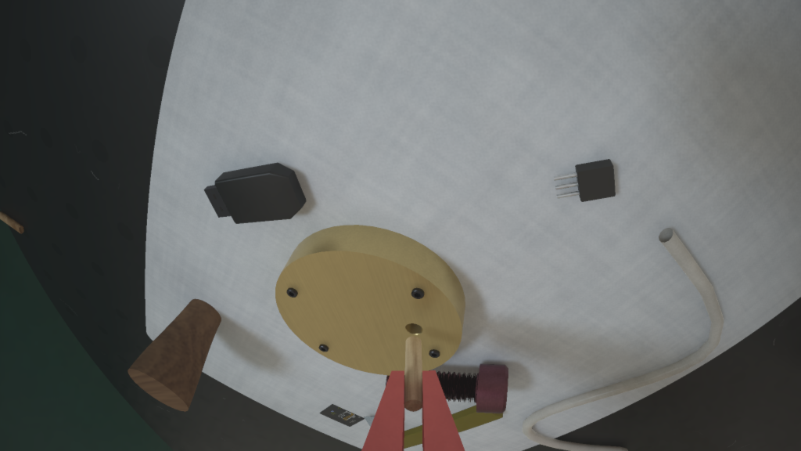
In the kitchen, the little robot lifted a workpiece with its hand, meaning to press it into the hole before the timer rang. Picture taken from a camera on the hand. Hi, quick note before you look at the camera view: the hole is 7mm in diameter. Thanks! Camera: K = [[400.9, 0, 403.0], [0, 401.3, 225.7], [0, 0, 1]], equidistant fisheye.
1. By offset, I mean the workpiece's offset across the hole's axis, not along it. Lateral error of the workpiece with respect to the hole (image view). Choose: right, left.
Right
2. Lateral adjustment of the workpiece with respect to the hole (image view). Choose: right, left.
Left
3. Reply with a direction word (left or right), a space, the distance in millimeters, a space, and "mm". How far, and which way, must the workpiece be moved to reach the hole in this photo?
left 0.8 mm
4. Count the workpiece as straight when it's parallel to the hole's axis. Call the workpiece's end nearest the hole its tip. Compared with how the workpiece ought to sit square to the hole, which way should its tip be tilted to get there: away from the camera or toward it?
Toward it
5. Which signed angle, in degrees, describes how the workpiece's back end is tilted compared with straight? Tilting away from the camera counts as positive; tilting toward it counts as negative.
-15°
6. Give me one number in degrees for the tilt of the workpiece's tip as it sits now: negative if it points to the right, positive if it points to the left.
+8°
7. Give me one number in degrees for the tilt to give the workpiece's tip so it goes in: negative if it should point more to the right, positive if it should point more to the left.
-8°
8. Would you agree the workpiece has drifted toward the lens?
Yes
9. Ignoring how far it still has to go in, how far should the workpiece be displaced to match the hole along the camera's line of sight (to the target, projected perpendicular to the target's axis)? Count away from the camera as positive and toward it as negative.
+3.6 mm
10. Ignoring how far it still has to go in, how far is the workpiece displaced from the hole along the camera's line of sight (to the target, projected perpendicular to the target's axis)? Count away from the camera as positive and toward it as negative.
-3.6 mm
